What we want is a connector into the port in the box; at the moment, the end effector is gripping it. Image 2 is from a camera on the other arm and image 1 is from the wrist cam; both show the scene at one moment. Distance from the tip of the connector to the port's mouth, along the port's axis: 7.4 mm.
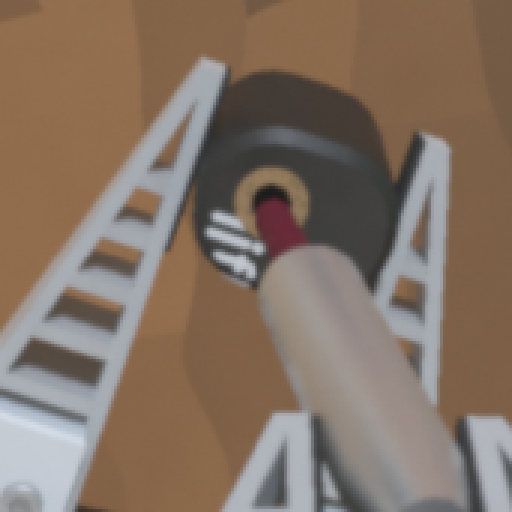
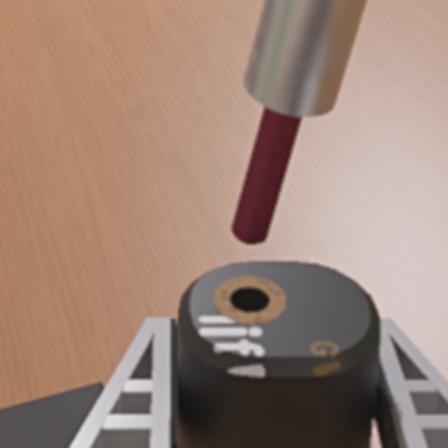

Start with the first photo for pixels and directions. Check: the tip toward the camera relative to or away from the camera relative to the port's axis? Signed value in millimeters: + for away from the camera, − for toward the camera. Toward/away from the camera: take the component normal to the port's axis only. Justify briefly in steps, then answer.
The first photo: tip at (272,216), port at (271,203)
The second photo: tip at (248,236), port at (249,299)
Let g be the gap along the axis, d the offset away from the first photo's camera, and s the offset to the right in the first photo
s ≈ 0.1 mm
In the first photo it looks 1.2 mm out along the axis: 0.3 g + 0.95 d = 1.2
In the second photo it looks 6.4 mm out along the axis: 0.77 g - 0.57 d + 0.28 s = 6.4
Solving: g = 7.5 mm, d = -1.1 mm
So: -1.1

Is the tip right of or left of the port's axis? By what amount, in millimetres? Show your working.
Tip at (272,216), port at (271,203)
Gap along the axis ≈ 7.4 mm
Pushed straight in, it lands at (271,193)
Its miss has a component of 0.5 px right
Scale that way ≈ 9.74 px/mm
Offset = 0.5 / 9.74 = 0.1 mm
So: Right, 0.1 mm

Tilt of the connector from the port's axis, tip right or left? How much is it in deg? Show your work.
Tip at (272,216)
50 mm back along its center line: (402,482)
If it were straight, that would be at (279,432)
The difference has a component of 122.6 px right
At about 13.93 px/mm, that's 122.6 / 13.93 = 8.8 mm
Its back end leans asin(8.8 / 50) = 10° that way, so its tip points left
So: Left, 10 degrees

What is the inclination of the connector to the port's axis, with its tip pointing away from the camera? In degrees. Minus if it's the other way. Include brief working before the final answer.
Tip at (272,216)
50 mm back along its center line: (402,482)
If it were straight, that would be at (279,432)
The difference has a component of 59.1 px away from the camera
At about 13.11 px/mm, that's 59.1 / 13.11 = 4.5 mm
Its back end leans asin(4.5 / 50) = 5° that way, so its tip points toward the camera
So: -5

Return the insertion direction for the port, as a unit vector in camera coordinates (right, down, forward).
[0.01, -0.16, 0.99]

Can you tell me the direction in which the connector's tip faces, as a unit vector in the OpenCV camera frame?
[-0.17, -0.24, 0.96]

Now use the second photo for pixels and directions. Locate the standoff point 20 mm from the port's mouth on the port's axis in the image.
(255,138)

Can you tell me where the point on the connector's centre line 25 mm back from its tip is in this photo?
(307,28)

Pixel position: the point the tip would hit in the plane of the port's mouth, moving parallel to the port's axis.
(246,293)

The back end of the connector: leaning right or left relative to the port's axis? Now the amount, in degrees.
Right, 11 degrees

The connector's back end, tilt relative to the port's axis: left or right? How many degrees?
Right, 11 degrees
